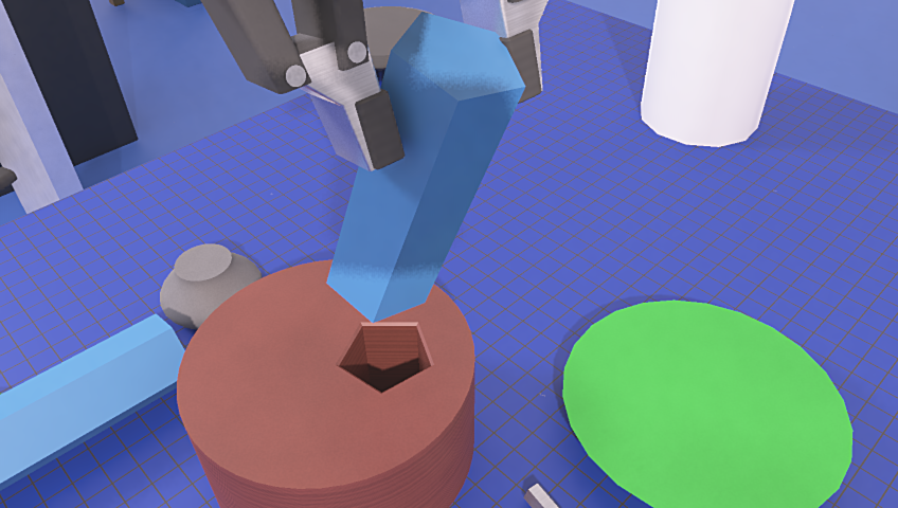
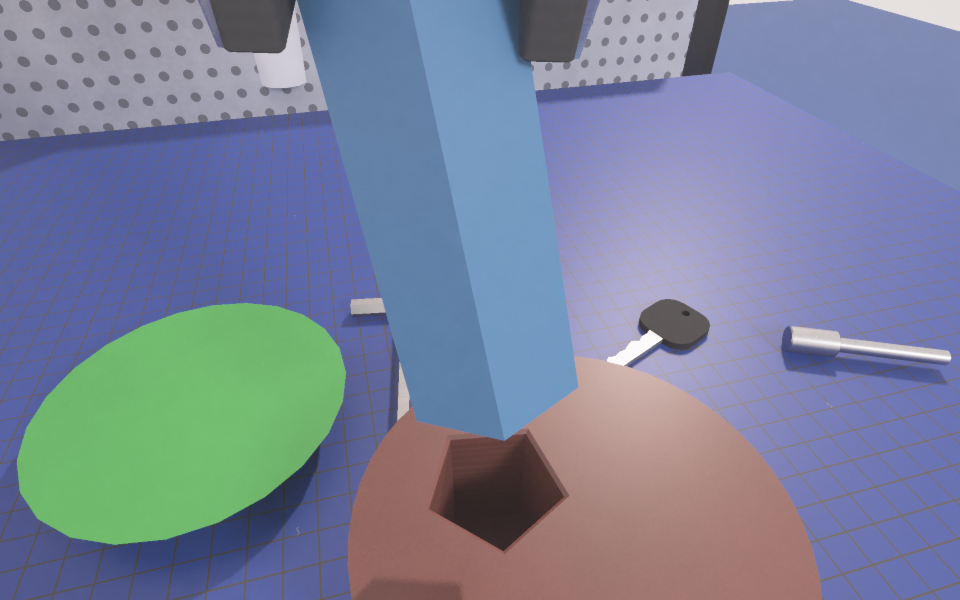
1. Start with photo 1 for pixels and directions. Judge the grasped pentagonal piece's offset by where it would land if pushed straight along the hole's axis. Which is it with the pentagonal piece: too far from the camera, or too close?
Too far from the camera, 1.2 mm.

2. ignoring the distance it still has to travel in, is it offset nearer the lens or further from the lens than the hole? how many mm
further from the lens, 1.2 mm

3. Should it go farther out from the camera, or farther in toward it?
Farther in toward the camera, 1.2 mm.

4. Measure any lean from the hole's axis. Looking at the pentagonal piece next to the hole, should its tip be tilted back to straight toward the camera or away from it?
Its tip should be tilted back toward the camera.

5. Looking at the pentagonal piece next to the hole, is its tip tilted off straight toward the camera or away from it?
Its tip is tilted off away from the camera.

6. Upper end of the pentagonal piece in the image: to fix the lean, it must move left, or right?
left
